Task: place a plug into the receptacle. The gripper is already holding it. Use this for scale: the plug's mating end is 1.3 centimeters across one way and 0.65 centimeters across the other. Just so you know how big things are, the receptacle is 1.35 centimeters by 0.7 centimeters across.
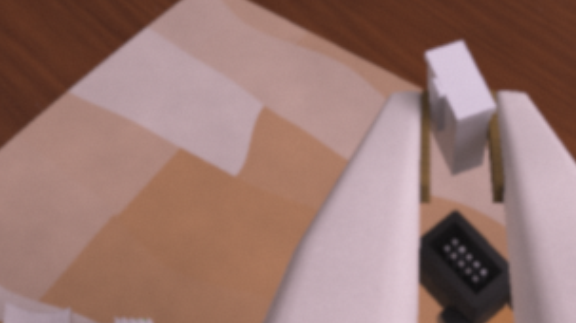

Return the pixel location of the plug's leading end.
(454, 143)
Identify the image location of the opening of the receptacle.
(465, 257)
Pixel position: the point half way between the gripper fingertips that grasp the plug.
(457, 99)
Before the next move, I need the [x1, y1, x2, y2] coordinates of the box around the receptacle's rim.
[427, 220, 504, 295]
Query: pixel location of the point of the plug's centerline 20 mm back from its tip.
(459, 88)
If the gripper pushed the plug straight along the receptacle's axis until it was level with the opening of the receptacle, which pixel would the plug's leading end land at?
(453, 150)
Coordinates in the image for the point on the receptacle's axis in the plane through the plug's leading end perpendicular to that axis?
(466, 252)
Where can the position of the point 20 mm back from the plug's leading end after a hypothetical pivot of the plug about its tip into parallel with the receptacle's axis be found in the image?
(457, 90)
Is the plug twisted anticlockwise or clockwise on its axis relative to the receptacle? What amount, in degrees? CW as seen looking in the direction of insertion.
clockwise, 19 degrees
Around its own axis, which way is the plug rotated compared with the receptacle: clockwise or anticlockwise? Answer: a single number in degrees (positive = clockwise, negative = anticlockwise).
19
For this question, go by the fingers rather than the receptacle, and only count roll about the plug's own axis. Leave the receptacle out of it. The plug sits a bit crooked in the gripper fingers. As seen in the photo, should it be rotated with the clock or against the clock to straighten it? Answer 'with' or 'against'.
with
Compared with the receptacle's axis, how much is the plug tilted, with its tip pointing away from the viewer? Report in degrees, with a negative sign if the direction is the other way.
-1
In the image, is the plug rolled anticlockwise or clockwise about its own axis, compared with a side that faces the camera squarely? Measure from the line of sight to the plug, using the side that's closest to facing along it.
anticlockwise
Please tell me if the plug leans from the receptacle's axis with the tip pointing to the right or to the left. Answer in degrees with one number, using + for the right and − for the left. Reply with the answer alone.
-1
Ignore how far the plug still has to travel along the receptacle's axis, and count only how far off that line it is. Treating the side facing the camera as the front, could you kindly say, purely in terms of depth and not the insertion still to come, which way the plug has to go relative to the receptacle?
Toward the front
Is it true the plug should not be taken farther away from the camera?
Yes
